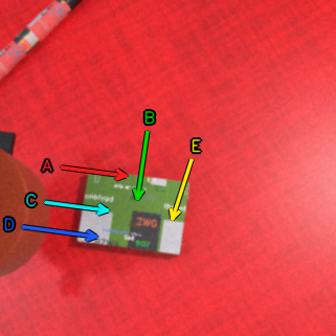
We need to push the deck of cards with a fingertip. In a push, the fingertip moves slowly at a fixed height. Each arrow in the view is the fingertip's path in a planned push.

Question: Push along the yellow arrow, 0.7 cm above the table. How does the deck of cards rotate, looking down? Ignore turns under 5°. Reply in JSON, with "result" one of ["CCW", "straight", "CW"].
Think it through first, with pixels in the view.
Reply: The push goes from [191, 160] to [172, 218].
In the view, it goes mostly down.
The center of mass is at [134, 212].
The push's line passes right of the center of mass.
Pushing down, right of the center of mass, turns it clockwise.
Answer: {"result": "CW"}
